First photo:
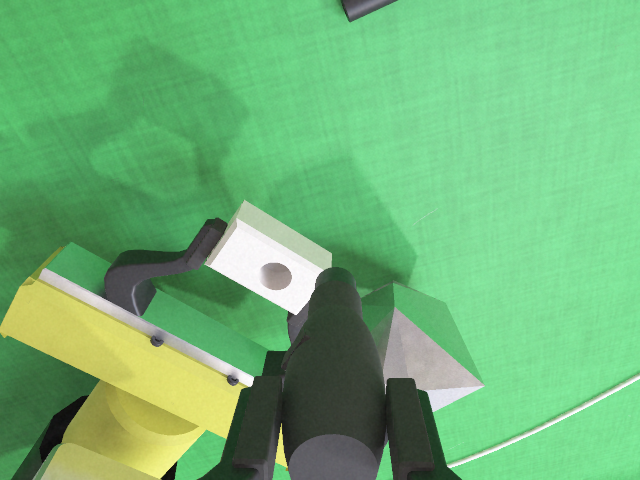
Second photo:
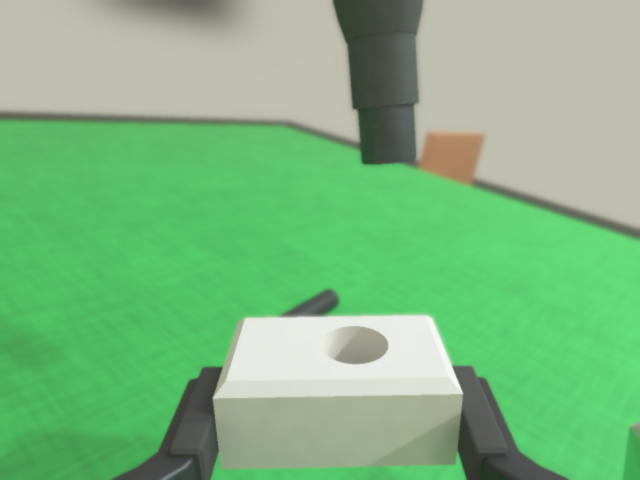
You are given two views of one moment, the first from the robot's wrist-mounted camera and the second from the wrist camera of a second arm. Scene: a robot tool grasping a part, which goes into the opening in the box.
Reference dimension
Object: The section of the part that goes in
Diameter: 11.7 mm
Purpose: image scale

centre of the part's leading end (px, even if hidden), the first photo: x=335, y=284
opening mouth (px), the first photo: x=275, y=276
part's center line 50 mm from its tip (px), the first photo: x=333, y=406
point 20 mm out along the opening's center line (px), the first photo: x=266, y=312
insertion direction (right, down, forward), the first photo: [0.03, -0.48, 0.88]
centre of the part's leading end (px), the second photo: x=389, y=161
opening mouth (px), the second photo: x=354, y=343
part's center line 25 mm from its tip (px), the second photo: x=380, y=35
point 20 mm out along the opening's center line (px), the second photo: x=355, y=238
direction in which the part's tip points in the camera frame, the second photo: [0.09, 0.97, 0.20]
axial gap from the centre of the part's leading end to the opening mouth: 27 mm
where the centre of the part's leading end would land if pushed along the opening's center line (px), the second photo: x=385, y=279
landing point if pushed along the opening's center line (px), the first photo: x=337, y=237
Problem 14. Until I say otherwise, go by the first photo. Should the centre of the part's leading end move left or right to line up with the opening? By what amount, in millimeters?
left, 19 mm
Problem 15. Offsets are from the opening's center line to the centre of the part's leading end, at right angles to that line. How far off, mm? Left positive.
-19 mm
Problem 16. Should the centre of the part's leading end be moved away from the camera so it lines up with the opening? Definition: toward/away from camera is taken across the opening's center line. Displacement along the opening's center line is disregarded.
yes
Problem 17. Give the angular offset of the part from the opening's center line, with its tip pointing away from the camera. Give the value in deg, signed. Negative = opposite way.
9
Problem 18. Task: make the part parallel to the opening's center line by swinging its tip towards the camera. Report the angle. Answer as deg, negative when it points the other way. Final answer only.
9
